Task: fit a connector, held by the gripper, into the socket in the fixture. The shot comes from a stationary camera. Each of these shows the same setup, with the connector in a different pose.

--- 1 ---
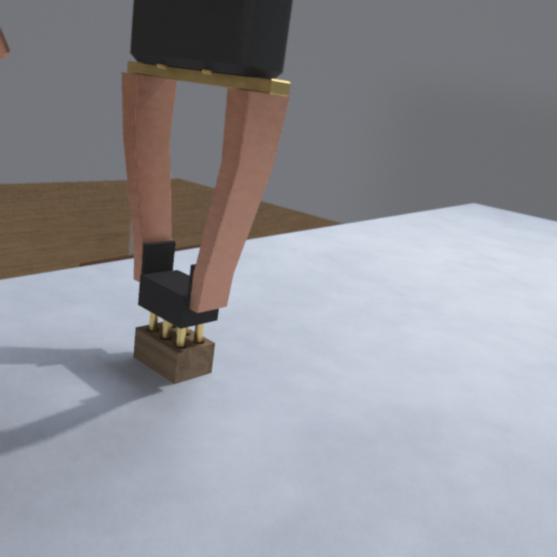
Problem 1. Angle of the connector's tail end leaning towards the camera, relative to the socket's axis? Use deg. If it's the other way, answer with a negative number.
0
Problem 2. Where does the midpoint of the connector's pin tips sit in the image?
[175, 334]
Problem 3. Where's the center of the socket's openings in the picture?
[175, 335]
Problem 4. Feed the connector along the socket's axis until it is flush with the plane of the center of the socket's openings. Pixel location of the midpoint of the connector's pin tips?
[175, 335]
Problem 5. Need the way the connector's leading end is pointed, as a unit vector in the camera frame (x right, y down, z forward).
[-0.14, 0.95, 0.29]

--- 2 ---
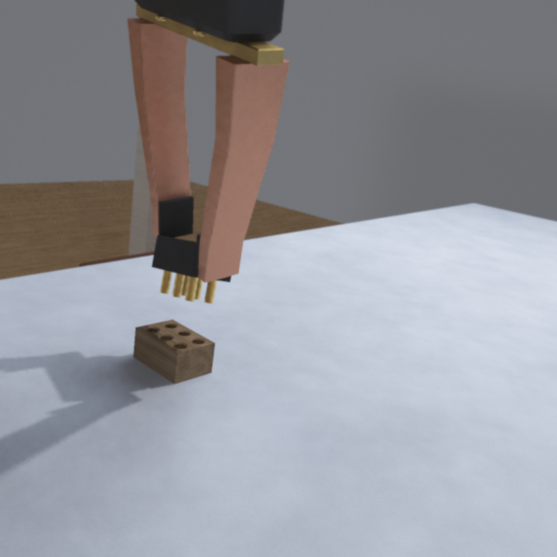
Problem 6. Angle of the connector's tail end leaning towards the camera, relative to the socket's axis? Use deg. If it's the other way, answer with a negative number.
-15
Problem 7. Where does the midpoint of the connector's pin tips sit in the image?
[186, 297]
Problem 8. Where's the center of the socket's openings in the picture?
[175, 335]
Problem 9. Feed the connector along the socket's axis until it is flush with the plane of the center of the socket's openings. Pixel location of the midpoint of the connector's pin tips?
[181, 338]
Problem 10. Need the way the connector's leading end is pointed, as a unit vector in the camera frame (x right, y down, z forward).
[-0.18, 0.98, 0.02]

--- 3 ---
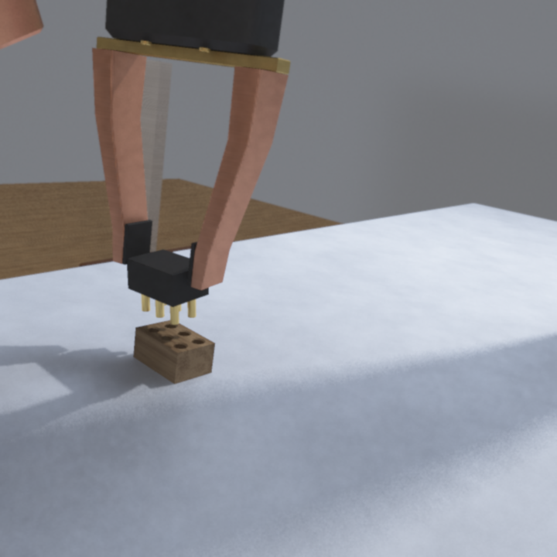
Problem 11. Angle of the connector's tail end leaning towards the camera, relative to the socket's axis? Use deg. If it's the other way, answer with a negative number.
2
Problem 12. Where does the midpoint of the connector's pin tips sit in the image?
[168, 313]
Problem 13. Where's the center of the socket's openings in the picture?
[175, 335]
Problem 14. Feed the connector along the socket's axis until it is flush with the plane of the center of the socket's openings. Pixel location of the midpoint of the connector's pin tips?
[167, 330]
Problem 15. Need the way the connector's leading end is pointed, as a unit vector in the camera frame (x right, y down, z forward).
[-0.03, 0.94, 0.34]

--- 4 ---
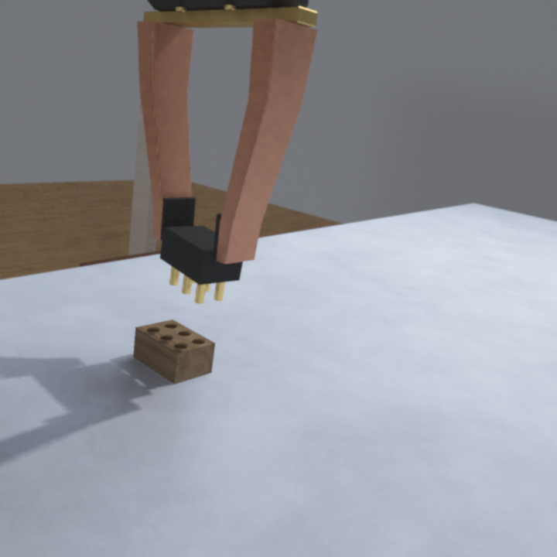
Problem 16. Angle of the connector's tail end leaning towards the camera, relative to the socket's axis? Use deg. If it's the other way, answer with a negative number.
3
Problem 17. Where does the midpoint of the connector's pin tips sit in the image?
[195, 291]
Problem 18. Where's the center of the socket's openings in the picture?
[175, 335]
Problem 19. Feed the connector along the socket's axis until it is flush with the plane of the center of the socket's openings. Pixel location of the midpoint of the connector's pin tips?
[190, 339]
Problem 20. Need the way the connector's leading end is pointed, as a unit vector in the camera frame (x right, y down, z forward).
[-0.19, 0.93, 0.33]

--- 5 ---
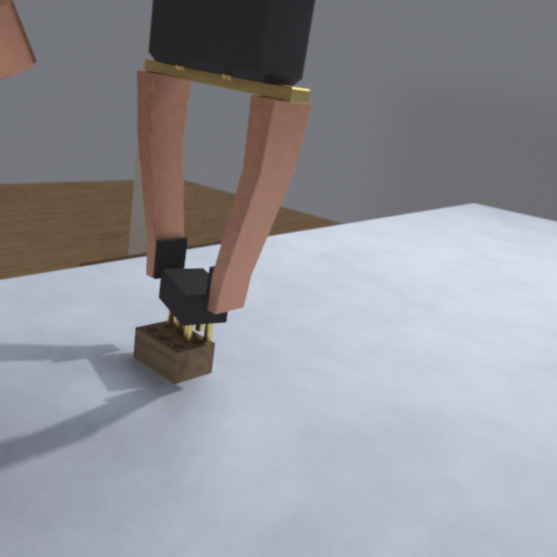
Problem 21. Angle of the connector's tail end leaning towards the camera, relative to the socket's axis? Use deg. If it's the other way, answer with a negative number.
3
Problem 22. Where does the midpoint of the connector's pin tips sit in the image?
[189, 330]
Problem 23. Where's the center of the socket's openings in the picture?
[175, 335]
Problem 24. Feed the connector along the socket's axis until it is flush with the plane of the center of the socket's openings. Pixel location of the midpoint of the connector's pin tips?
[188, 332]
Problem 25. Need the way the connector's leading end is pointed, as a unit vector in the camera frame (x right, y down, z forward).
[-0.16, 0.93, 0.33]

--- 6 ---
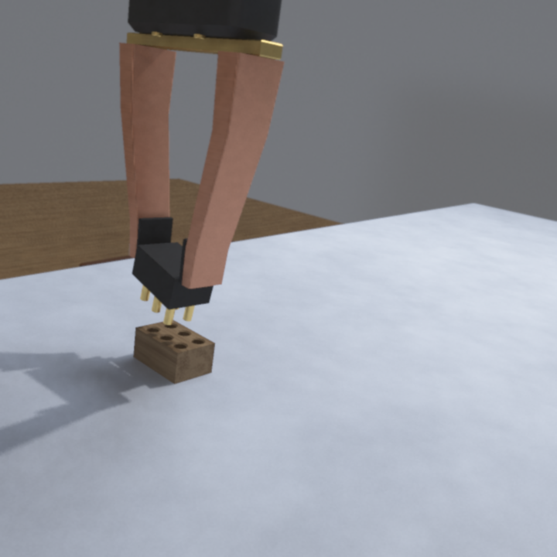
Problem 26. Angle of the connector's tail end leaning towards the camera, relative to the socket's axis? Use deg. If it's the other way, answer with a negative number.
9
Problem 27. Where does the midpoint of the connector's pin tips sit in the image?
[165, 308]
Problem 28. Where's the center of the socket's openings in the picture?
[175, 335]
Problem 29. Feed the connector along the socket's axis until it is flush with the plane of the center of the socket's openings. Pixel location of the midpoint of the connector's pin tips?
[163, 334]
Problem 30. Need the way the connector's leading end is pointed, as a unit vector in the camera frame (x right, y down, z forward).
[-0.26, 0.87, 0.42]

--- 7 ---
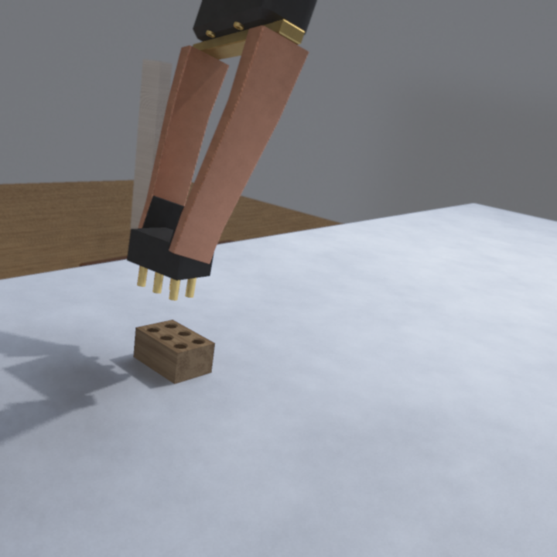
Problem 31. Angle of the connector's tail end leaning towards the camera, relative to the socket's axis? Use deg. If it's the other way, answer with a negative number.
-3
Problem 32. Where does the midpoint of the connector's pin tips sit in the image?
[165, 291]
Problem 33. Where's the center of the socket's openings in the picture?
[175, 335]
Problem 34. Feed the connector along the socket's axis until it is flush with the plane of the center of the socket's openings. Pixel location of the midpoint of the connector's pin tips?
[161, 333]
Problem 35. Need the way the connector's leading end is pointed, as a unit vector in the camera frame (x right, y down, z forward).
[-0.18, 0.95, 0.24]

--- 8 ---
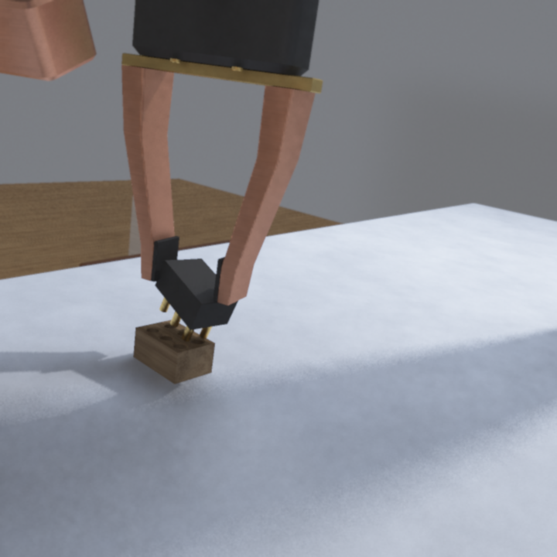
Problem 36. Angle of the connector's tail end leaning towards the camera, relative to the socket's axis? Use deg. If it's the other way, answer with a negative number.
15
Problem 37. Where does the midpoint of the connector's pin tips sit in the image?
[183, 322]
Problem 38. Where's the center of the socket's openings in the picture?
[175, 335]
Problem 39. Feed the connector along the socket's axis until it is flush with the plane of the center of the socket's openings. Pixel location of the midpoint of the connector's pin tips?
[182, 331]
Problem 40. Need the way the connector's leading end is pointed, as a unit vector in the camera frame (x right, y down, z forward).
[-0.39, 0.79, 0.47]
